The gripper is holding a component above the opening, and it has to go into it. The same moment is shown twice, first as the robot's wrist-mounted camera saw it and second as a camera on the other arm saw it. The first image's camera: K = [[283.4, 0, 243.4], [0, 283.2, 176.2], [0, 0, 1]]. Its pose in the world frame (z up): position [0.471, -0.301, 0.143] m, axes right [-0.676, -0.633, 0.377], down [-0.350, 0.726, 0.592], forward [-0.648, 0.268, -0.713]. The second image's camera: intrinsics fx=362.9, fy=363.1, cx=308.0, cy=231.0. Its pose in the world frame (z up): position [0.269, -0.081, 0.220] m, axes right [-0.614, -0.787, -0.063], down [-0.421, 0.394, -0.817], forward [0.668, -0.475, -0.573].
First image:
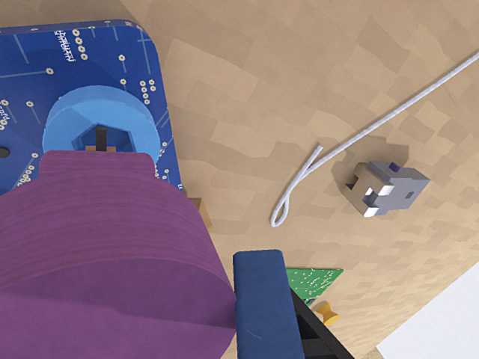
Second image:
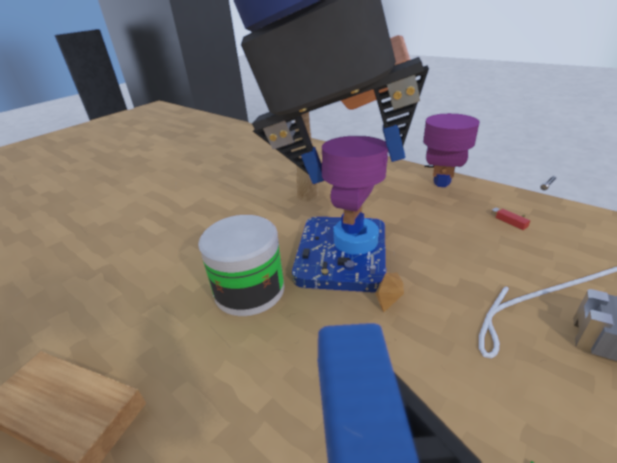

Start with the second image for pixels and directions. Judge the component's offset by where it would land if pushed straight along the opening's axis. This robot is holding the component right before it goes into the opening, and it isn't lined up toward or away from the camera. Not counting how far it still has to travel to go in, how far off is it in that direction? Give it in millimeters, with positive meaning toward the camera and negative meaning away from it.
+2.4 mm
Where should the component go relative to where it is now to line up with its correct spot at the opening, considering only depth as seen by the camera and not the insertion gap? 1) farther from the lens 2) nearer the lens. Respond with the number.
1
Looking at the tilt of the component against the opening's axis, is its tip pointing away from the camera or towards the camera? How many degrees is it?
4.1° towards
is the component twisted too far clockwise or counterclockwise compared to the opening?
clockwise
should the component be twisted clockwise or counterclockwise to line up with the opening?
counterclockwise
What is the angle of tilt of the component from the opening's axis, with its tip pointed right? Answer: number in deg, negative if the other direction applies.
-0.9
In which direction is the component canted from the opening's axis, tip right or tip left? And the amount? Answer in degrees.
0.9° left
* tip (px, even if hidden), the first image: (100, 159)
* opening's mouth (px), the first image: (106, 149)
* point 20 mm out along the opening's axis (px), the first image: (108, 185)
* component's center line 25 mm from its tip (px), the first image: (101, 203)
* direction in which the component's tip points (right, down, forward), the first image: [-0.39, -0.53, 0.75]
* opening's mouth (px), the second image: (355, 229)
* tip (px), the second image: (352, 229)
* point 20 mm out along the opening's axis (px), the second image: (356, 208)
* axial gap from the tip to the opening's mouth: 1.2 mm
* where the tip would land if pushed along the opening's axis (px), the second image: (352, 230)
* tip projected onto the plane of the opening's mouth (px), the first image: (100, 157)
